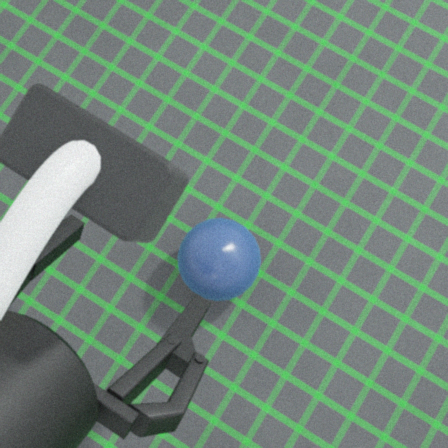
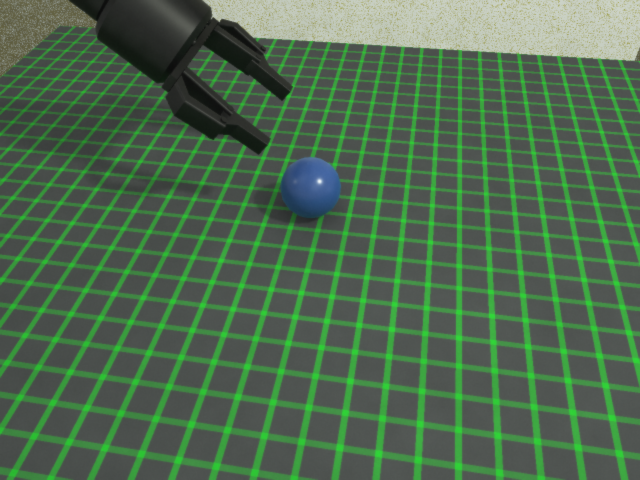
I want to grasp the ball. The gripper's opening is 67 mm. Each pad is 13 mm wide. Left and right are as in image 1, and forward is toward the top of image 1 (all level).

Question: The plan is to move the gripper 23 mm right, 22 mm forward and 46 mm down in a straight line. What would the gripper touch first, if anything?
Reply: The ball
